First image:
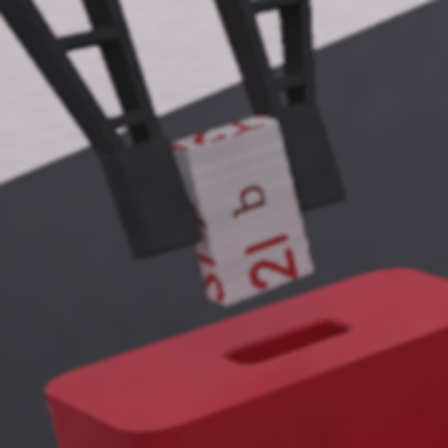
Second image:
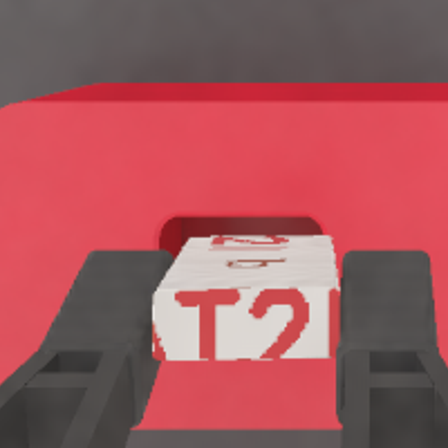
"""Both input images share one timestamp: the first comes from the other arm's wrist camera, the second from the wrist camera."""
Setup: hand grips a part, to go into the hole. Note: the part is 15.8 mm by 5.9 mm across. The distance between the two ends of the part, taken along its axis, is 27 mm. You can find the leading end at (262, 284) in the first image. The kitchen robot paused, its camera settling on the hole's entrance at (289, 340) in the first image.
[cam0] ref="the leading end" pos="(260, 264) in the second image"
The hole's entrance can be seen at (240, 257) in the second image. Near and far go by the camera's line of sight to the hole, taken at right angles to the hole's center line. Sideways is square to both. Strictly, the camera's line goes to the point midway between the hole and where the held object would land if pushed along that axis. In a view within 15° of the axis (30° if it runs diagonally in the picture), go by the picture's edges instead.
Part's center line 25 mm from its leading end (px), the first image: (226, 143)
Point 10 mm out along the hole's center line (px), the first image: (278, 286)
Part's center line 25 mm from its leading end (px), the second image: (247, 318)
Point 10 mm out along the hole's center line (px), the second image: (229, 277)
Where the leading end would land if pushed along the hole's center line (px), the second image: (270, 242)
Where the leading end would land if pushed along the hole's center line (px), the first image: (275, 349)

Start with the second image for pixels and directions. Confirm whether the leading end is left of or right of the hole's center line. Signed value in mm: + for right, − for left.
3.5

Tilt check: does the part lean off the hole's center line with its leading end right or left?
Left

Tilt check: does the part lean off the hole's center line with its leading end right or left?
Left

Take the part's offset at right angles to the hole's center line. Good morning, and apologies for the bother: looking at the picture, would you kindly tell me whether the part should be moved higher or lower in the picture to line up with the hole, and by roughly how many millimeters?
Lower, by 1.8 mm

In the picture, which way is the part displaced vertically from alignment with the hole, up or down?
Up

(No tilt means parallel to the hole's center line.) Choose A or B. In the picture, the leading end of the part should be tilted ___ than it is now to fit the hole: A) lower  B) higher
B
